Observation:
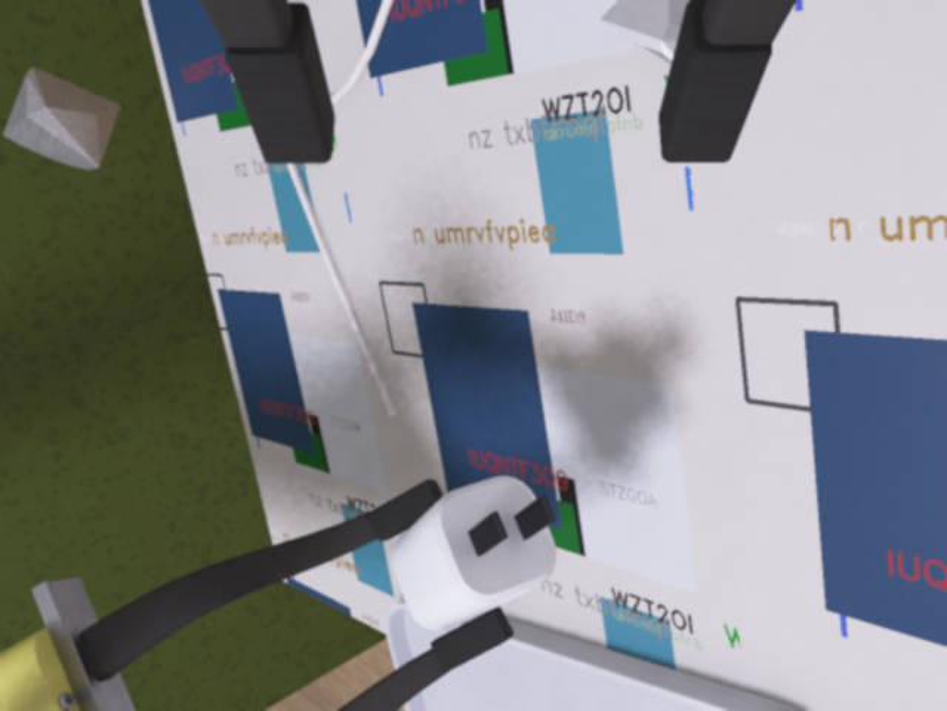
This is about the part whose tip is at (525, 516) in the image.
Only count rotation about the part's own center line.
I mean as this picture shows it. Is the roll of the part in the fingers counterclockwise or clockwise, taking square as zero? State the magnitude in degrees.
clockwise, 7°
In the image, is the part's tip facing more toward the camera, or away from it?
toward
